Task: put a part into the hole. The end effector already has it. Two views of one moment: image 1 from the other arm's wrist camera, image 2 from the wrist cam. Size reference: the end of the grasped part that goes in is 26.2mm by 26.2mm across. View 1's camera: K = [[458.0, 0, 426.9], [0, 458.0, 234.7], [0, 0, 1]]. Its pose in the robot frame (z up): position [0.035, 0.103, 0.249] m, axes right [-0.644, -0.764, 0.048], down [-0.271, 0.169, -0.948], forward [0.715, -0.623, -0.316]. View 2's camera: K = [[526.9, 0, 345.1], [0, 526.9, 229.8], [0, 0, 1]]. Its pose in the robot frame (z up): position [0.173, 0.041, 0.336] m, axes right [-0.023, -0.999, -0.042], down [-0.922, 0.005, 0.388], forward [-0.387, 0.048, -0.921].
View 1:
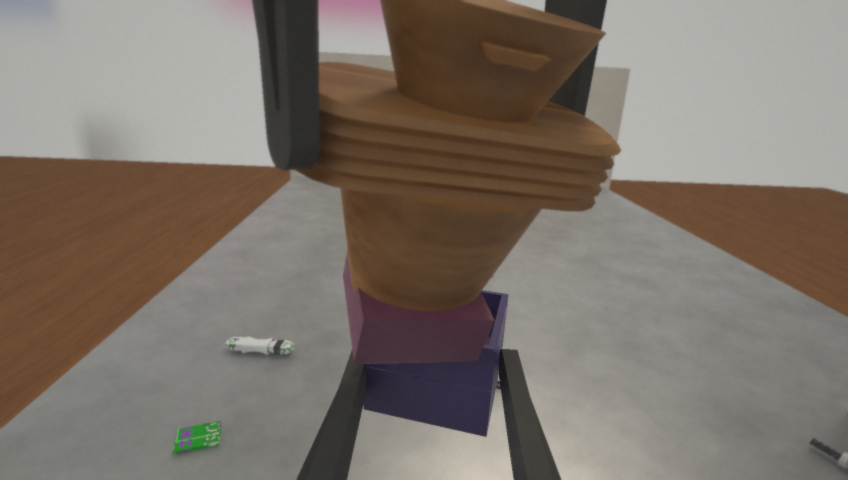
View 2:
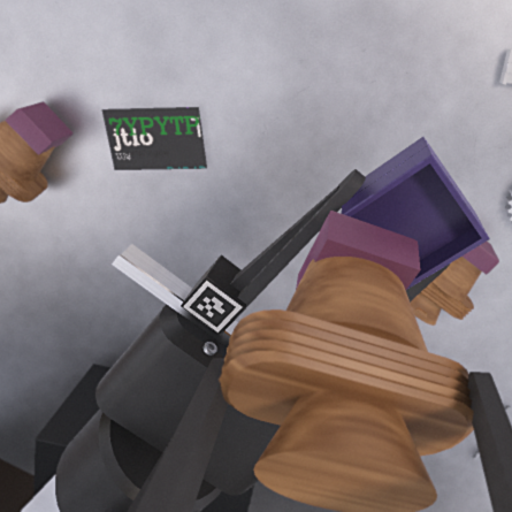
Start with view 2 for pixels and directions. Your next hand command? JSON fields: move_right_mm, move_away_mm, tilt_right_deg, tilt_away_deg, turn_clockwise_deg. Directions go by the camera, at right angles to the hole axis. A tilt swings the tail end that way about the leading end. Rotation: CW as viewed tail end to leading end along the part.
{"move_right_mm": 18.0, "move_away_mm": -4.8, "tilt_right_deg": 2, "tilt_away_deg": -18, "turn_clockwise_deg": 30}
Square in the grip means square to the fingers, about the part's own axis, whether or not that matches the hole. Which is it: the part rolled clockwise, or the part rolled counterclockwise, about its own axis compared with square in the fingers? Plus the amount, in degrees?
Clockwise, 21°
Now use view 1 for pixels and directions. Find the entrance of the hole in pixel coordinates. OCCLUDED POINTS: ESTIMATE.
(442, 308)
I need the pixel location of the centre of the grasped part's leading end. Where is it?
(405, 319)
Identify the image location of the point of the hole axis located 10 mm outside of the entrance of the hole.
(445, 273)
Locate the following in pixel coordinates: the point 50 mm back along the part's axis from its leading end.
(466, 104)
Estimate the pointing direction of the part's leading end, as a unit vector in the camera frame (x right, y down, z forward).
[-0.23, 0.82, 0.52]
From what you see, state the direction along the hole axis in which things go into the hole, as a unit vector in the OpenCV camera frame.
[-0.05, 0.95, 0.31]
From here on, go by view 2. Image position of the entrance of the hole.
(415, 228)
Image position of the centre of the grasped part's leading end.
(355, 255)
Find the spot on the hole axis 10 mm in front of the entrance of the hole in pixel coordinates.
(418, 241)
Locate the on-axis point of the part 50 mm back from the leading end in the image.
(350, 411)
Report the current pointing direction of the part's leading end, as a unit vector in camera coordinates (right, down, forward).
[0.04, -0.65, 0.76]
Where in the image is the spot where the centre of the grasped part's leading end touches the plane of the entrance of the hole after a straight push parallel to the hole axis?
(356, 247)
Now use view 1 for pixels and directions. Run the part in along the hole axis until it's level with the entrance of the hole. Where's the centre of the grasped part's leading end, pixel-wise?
(404, 339)
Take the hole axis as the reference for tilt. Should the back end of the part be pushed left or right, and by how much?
Left, 11°
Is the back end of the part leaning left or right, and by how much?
Right, 11°
